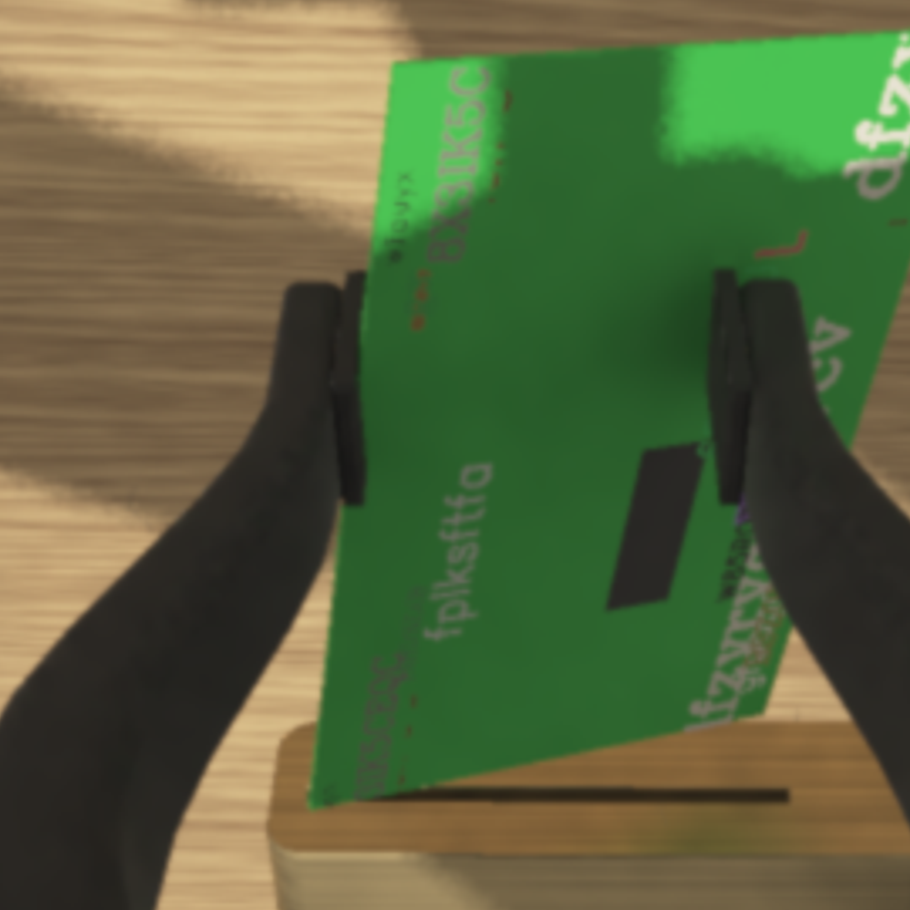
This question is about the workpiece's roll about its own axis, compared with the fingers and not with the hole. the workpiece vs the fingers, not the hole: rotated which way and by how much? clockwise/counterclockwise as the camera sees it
counterclockwise, 23°

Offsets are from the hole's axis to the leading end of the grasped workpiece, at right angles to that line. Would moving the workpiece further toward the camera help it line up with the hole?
No

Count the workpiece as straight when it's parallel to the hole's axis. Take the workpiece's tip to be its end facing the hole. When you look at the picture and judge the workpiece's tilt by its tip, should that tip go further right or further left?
The tip should go further right.

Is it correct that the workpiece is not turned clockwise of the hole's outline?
Yes

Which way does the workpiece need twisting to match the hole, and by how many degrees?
Clockwise, 23°

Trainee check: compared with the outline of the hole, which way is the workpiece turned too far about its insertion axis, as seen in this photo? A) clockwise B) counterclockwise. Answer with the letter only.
B
